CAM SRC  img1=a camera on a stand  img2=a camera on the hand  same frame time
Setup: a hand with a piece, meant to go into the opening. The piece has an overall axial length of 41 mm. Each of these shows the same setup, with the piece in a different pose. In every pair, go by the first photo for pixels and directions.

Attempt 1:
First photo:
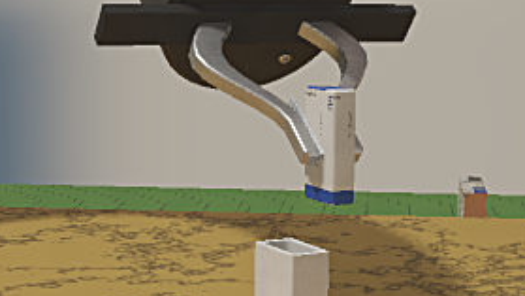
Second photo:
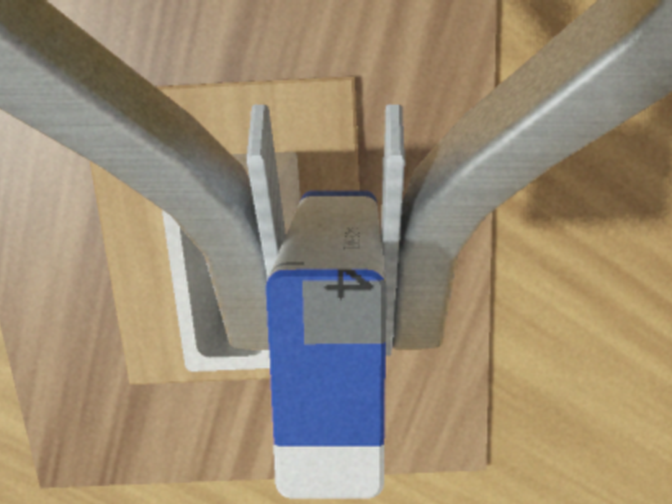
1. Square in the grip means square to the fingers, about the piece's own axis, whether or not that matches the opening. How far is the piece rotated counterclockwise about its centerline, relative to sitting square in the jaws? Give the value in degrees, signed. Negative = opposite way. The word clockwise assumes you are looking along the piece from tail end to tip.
0

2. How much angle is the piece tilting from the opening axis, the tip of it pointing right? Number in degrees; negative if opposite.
0

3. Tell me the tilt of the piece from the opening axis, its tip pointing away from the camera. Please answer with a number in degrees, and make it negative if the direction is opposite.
0

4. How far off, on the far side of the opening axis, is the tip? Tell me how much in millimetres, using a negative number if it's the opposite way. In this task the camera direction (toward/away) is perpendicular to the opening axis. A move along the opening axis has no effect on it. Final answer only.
14.5

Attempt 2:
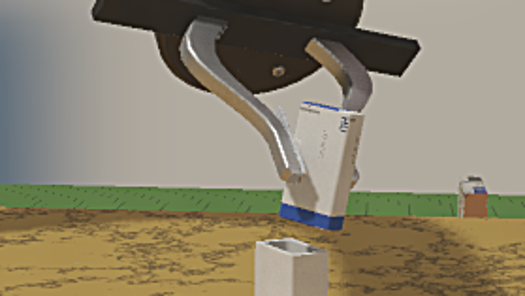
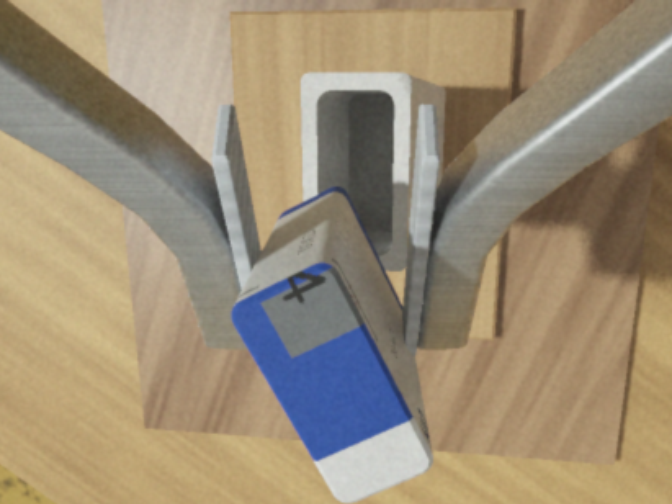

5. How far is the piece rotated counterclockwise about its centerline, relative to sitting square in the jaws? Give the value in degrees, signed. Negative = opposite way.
26

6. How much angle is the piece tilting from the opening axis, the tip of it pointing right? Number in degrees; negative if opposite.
-10

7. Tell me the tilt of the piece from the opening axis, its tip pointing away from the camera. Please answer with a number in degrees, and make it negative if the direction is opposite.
-2

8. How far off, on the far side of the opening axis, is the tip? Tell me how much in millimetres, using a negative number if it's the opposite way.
-9.8

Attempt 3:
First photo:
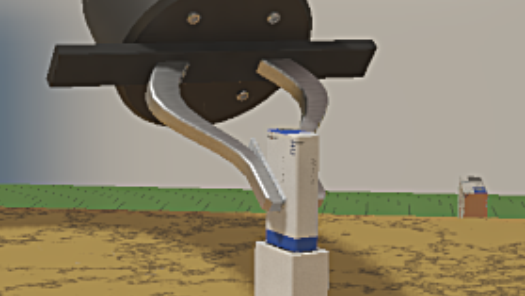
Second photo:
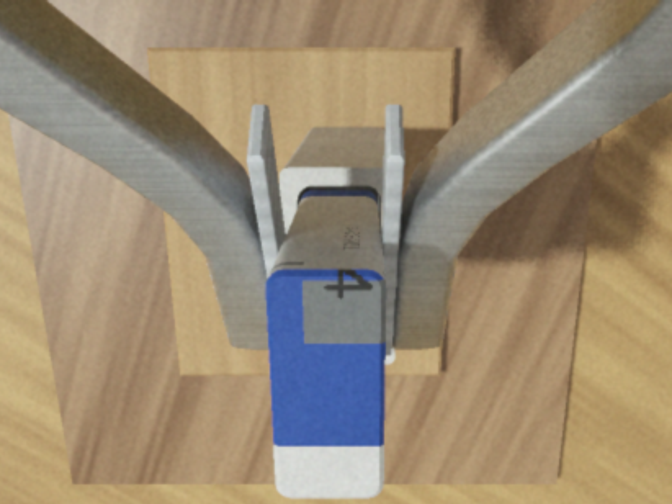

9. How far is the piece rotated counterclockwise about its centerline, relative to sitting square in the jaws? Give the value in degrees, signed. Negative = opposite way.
0

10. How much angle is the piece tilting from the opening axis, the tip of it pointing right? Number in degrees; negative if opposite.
0

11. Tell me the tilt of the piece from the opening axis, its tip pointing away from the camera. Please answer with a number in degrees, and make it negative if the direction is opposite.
0

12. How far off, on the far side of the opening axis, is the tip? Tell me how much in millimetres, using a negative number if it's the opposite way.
0.0

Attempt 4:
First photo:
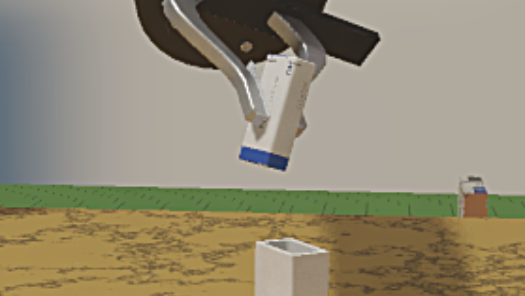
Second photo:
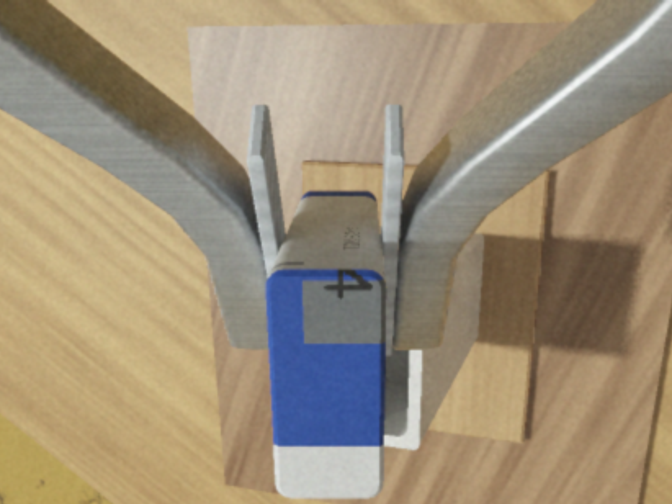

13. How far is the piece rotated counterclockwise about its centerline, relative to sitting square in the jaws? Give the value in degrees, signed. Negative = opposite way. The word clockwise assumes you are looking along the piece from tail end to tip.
0

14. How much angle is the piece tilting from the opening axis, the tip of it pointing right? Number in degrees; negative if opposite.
-15

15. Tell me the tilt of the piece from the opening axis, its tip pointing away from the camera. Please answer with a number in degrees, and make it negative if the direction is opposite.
-9

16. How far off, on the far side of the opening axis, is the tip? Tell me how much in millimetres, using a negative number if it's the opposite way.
23.5

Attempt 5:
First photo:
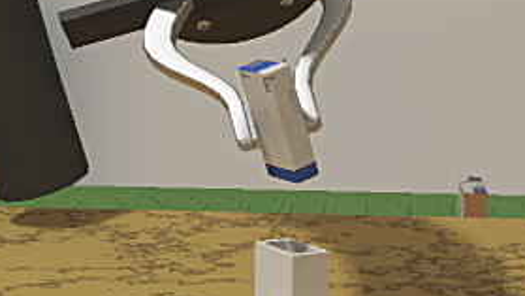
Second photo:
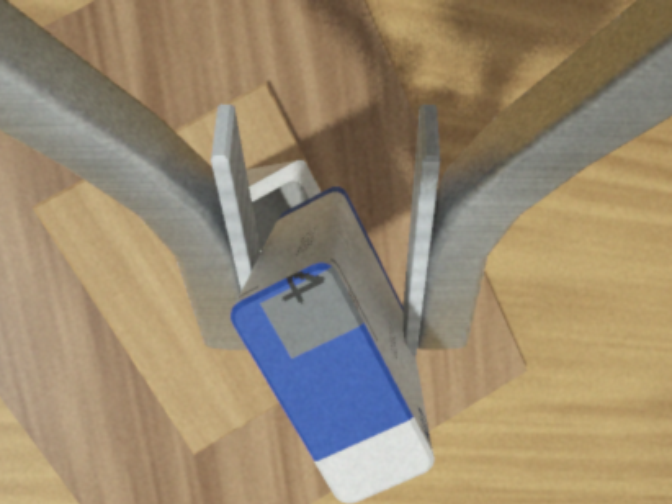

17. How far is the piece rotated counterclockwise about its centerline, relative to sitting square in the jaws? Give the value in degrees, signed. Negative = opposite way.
27

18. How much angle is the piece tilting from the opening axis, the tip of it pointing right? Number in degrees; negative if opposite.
16

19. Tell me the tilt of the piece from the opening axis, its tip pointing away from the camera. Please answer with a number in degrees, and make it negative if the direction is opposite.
10

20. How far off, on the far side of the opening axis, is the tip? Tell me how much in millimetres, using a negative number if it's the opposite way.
-0.2
